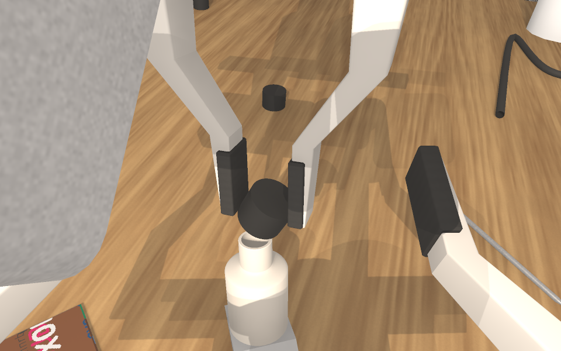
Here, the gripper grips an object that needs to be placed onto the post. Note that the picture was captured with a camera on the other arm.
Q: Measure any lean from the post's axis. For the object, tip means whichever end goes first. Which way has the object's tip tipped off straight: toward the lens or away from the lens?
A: Away from the lens, by 19°.
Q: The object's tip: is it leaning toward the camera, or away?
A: away
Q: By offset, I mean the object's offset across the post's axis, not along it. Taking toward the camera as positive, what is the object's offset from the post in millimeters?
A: -3 mm
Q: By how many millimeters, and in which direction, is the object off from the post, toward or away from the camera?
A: 3 mm away from the camera
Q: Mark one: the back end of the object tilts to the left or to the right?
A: right
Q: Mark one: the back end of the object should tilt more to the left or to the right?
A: left
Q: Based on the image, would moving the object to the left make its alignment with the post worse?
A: No
